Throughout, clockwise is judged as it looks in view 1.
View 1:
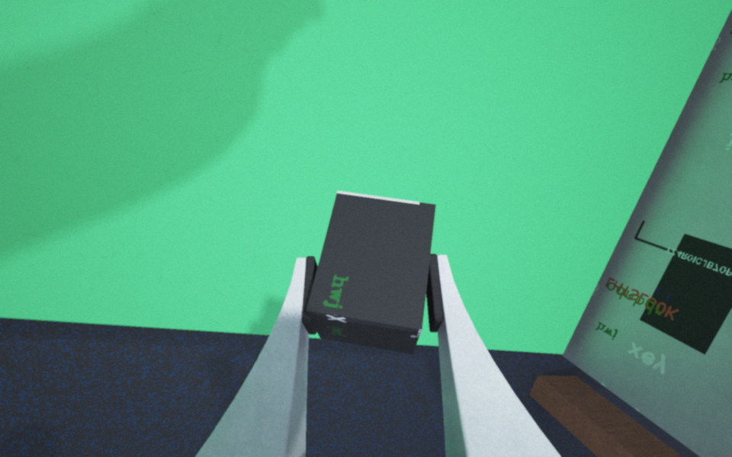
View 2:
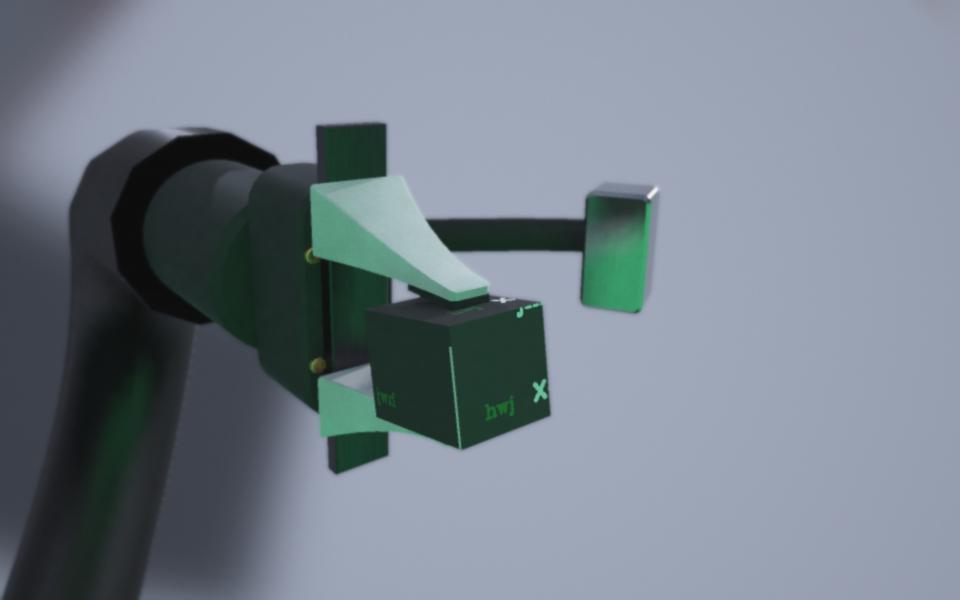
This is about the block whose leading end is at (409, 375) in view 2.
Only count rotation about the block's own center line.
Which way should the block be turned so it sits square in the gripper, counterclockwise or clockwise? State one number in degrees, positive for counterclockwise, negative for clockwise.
+10.8

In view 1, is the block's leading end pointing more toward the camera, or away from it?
away

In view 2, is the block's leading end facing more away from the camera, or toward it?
toward

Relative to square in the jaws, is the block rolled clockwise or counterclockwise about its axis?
clockwise
